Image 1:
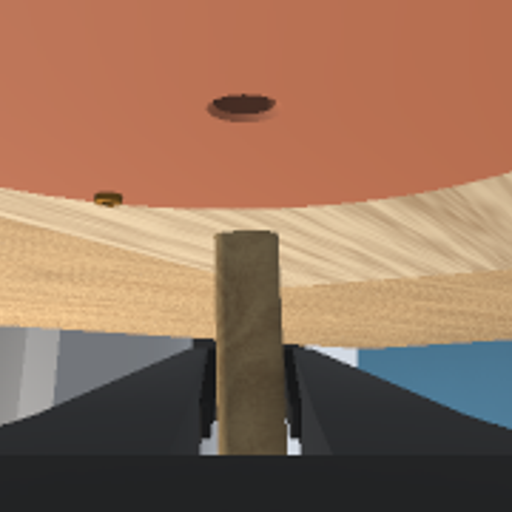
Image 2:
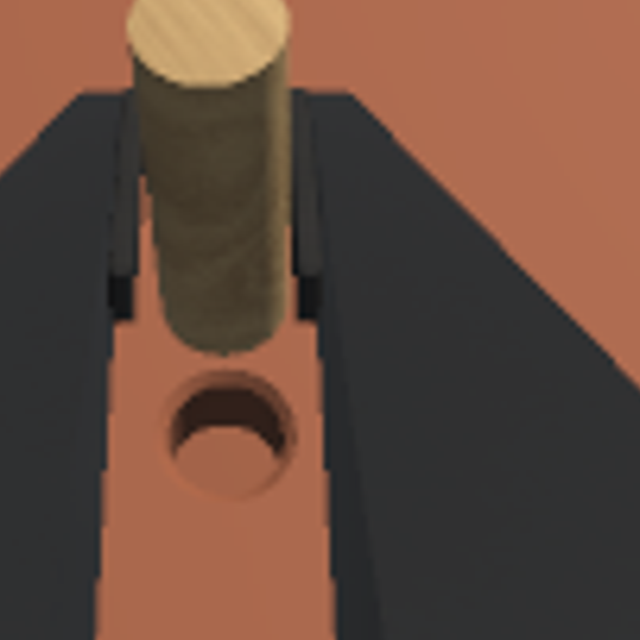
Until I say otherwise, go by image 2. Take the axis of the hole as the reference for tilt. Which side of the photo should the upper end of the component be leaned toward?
The right.
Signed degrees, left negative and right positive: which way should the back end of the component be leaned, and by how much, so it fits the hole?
+2.0°
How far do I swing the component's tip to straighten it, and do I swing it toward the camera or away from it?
4.1°, away from the camera
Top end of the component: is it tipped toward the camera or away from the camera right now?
away
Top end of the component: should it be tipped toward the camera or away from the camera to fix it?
toward
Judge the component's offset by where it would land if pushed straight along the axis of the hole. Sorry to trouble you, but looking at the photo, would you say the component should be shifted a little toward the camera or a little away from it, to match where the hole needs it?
toward
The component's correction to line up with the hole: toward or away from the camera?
Toward
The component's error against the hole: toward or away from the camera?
Away
